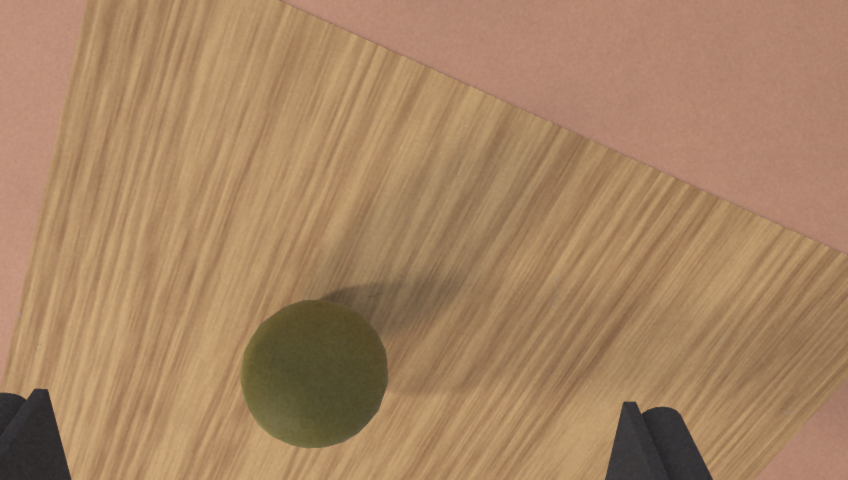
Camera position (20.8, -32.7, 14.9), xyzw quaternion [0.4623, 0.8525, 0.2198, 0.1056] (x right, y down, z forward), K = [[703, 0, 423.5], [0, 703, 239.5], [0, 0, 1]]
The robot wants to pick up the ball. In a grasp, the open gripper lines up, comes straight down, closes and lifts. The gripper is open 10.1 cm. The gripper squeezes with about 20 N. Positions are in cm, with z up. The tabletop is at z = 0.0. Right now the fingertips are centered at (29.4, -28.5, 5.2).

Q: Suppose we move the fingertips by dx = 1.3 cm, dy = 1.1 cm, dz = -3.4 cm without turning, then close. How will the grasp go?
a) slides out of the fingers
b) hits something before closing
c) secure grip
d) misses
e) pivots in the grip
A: c

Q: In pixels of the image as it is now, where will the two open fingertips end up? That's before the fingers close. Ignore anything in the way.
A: (149, 389) and (573, 398)

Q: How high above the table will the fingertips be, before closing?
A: 1.9 cm
